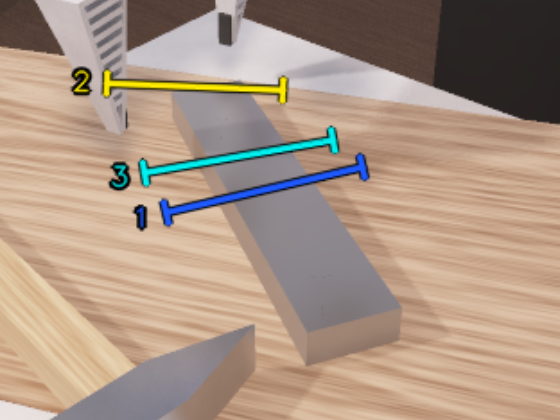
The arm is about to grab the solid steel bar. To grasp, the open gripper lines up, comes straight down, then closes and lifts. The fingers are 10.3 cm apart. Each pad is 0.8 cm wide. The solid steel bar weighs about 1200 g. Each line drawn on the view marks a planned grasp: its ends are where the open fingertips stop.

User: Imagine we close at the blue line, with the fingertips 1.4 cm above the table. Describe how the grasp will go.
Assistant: It's held firmly, and lifts cleanly.
